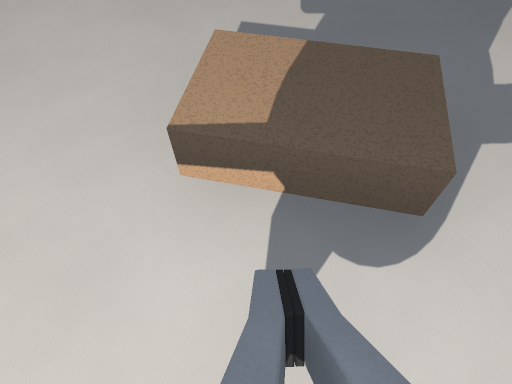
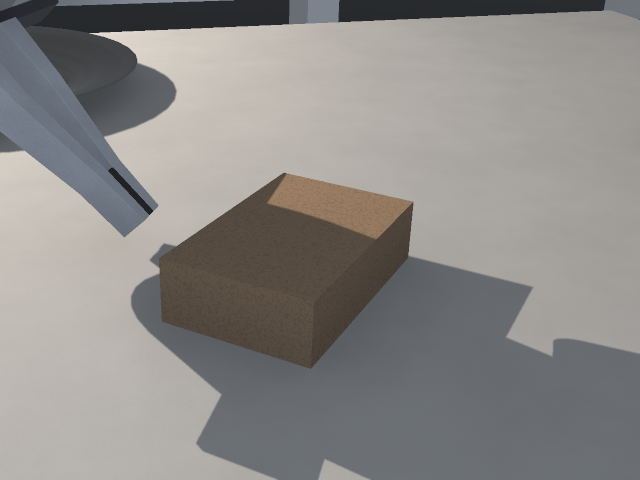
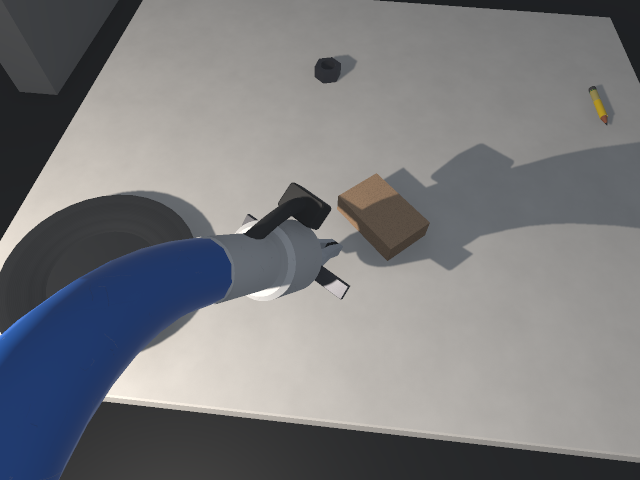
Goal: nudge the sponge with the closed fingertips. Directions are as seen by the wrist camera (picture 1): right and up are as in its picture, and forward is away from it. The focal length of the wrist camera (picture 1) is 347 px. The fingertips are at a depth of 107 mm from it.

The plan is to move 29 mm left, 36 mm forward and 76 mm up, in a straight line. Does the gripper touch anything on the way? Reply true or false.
true
